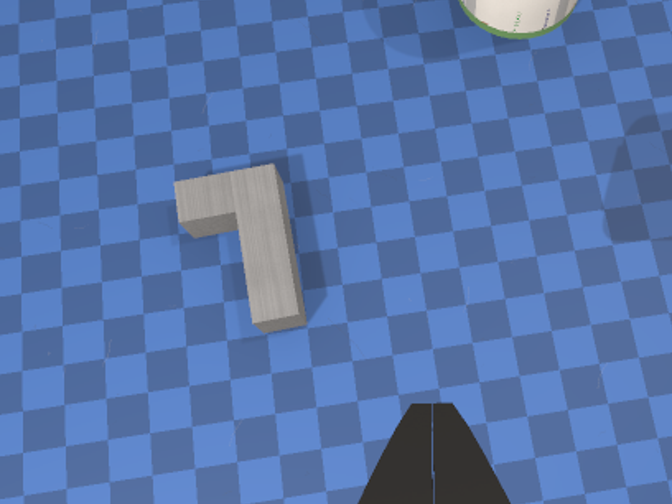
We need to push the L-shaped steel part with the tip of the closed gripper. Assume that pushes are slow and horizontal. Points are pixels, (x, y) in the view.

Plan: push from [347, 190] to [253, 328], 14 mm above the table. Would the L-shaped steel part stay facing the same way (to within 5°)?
No
